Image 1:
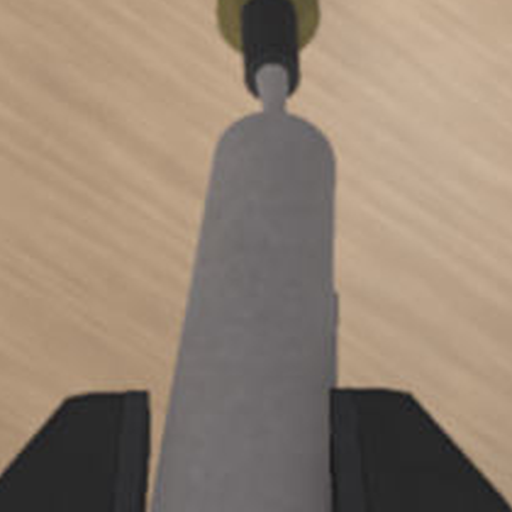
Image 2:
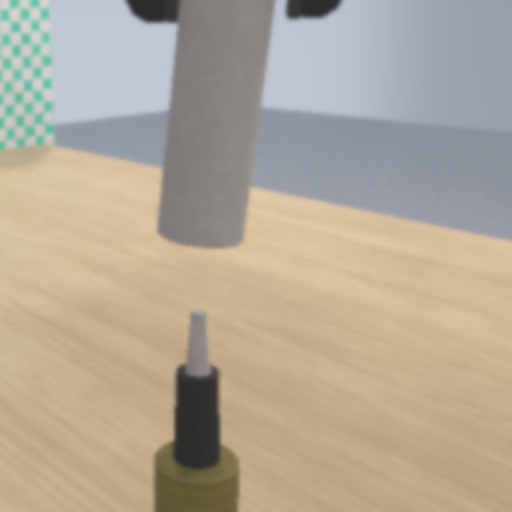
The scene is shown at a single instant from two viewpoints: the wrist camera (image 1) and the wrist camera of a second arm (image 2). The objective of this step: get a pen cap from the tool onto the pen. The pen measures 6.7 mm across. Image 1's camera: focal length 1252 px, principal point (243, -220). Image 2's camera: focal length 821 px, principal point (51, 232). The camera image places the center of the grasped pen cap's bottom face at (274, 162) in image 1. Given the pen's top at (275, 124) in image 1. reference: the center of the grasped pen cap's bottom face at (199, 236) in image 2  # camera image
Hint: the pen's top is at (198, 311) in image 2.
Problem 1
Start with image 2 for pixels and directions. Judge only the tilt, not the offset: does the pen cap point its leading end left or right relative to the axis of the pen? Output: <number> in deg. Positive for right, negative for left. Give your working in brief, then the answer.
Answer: Leading end at (199, 236)
20 mm back along its center line: (218, 79)
If it were straight, that would be at (201, 78)
The difference has a component of 16.3 px right
At about 8.35 px/mm, that's 16.3 / 8.35 = 2.0 mm
Its rear end leans asin(2.0 / 20) = 6° that way, so its leading end points left
Final answer: -6
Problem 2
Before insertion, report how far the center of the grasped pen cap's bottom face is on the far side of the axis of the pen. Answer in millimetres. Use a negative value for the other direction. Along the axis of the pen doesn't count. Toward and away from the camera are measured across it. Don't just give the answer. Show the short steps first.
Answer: Image 2: leading end at (199, 236), pen at (198, 311)
Image 1: leading end at (274, 162), pen at (275, 124)
Let g be the gap along the axis, d the offset away from image 2's camera, and s the offset to the right in image 2
s ≈ 0.0 mm
In image 2 it looks 9.5 mm out along the axis: 0.94 g + 0.35 d = 9.5
In image 1 it looks 3.2 mm out along the axis: 0.54 g + 0.84 d + 0.06 s = 3.2
Solving: g = 11.4 mm, d = -3.5 mm
Final answer: -3.5
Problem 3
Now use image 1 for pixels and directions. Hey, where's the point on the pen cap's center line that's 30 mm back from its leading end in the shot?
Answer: (247, 430)
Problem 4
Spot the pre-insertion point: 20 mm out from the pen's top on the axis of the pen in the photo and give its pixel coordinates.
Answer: (283, 257)
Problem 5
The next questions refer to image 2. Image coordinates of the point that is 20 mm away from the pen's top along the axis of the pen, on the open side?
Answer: (200, 166)
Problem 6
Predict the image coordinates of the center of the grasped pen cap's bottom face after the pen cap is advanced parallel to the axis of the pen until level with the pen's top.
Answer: (198, 320)
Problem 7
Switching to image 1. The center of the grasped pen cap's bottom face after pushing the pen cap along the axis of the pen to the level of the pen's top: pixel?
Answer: (270, 93)
